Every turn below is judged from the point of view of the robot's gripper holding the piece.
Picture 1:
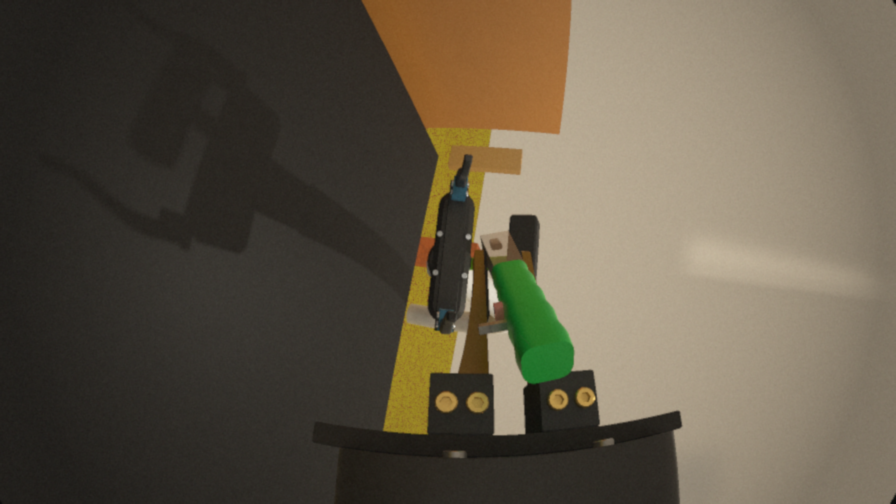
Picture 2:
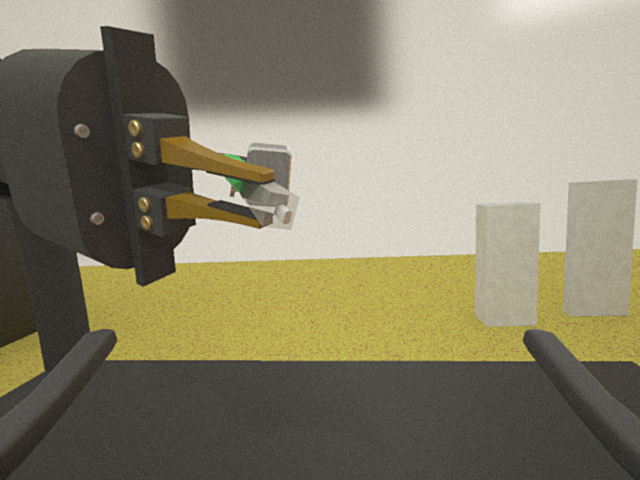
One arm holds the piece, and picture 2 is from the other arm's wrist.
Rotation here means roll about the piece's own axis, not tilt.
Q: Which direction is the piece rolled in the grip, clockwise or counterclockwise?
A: Counterclockwise
